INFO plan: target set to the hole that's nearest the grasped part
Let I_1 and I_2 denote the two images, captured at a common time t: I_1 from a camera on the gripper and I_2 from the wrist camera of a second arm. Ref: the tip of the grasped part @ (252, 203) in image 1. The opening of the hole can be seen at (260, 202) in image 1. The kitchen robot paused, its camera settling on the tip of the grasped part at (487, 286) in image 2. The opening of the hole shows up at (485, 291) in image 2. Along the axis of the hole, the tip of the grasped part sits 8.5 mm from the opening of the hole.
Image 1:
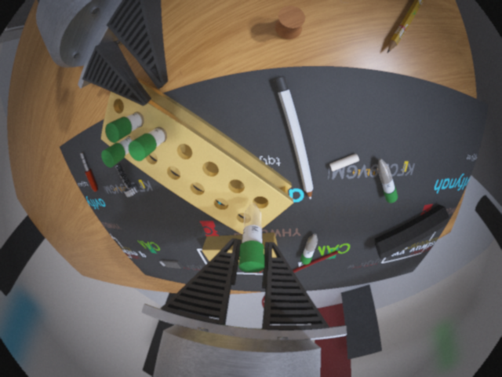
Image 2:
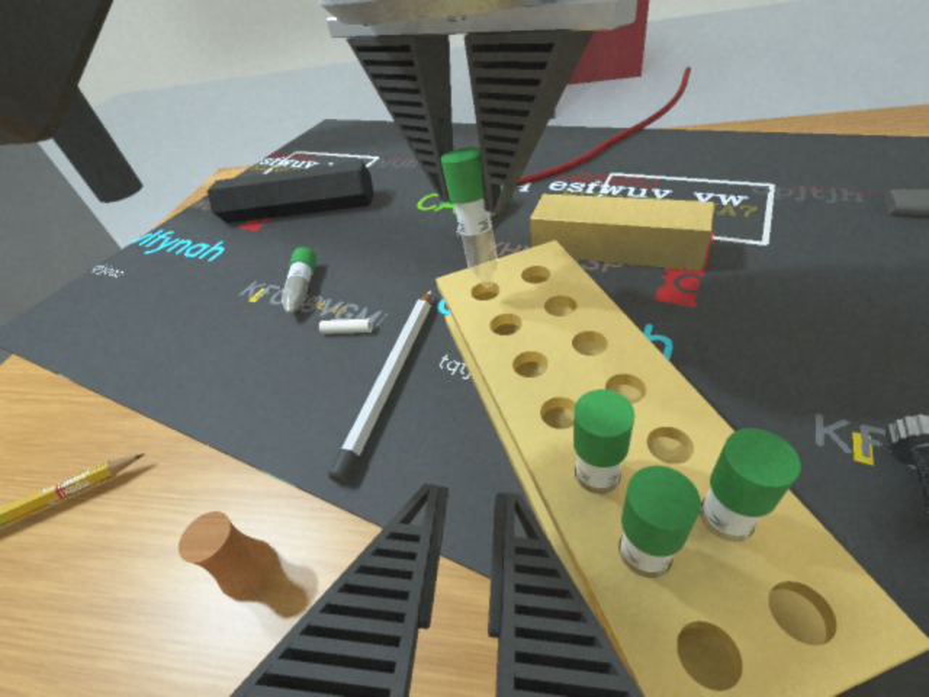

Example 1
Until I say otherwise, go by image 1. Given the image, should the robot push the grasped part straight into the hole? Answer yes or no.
No. Tilt the grasped part's rear end 6° left and 2° to the near side, pivoting on its tip. Shift the grasped part 6.1 mm right and 4.6 mm to the far side. Then push it straight in.

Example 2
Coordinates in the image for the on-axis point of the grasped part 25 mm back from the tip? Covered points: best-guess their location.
(252, 228)

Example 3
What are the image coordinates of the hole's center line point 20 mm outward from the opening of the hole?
(258, 219)

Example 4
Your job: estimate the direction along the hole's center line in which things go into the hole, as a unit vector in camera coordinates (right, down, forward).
[0.12, -0.56, 0.82]

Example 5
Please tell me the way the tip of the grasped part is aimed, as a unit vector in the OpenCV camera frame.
[0.02, -0.61, 0.79]

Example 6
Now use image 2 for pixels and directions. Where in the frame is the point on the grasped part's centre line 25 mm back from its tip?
(477, 233)

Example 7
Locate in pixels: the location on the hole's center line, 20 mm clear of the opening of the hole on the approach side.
(479, 254)

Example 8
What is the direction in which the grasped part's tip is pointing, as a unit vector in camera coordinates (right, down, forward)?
[0.20, 0.75, 0.63]

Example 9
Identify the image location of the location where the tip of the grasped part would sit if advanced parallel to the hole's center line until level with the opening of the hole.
(489, 301)

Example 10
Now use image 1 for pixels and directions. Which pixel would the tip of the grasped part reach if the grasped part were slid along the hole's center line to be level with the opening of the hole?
(253, 197)
